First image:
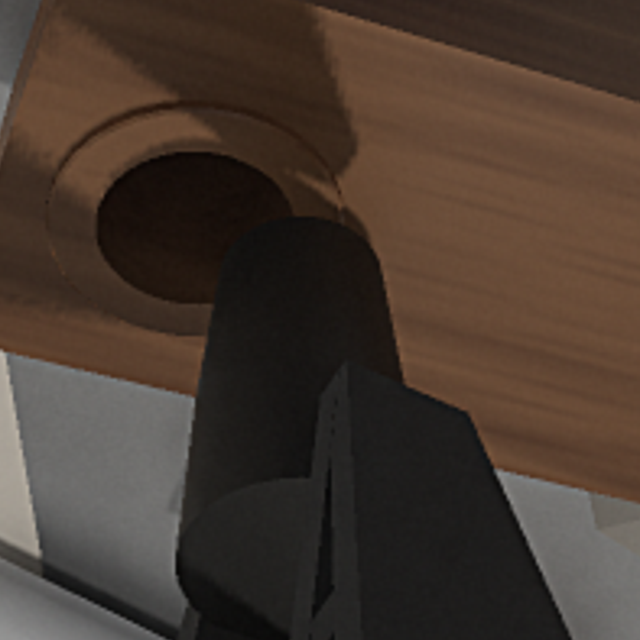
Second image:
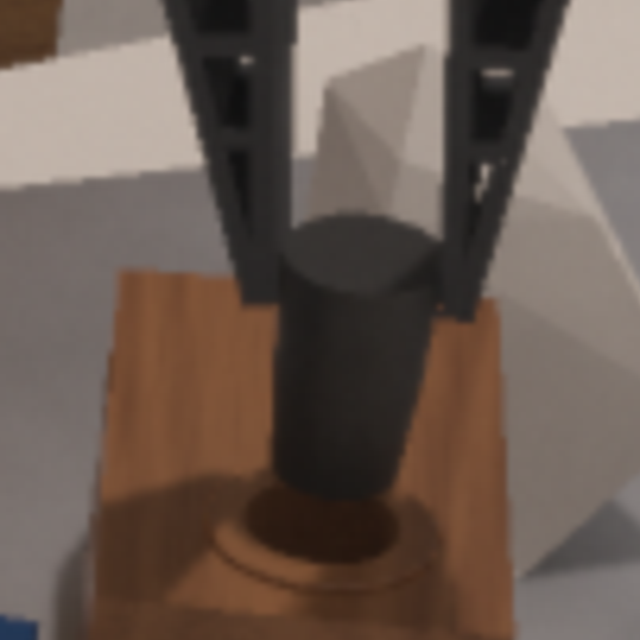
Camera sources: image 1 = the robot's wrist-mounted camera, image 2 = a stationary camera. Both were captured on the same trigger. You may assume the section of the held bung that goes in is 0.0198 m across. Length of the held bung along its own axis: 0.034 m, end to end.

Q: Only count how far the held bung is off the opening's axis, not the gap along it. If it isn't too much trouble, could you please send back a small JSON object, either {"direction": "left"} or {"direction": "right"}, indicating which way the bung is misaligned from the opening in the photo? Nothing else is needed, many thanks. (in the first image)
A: {"direction": "right"}
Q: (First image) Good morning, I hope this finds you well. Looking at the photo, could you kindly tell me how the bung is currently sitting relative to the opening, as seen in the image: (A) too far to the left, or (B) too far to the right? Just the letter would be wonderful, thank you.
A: B
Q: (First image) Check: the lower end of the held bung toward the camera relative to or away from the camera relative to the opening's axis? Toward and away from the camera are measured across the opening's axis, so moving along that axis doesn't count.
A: away
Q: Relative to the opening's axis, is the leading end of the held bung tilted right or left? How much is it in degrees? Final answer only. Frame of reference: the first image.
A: right, 0.6°
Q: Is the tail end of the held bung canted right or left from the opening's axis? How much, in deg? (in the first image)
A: left, 0.6°
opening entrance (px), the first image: [195, 230]
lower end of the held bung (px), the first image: [300, 279]
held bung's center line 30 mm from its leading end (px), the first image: [301, 528]
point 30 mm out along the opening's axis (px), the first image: [176, 474]
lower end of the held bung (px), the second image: [334, 466]
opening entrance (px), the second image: [321, 522]
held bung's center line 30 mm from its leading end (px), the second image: [361, 276]
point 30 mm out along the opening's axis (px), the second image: [350, 330]
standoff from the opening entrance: 1.6 mm
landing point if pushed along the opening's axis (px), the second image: [333, 475]
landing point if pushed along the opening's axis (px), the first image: [300, 269]
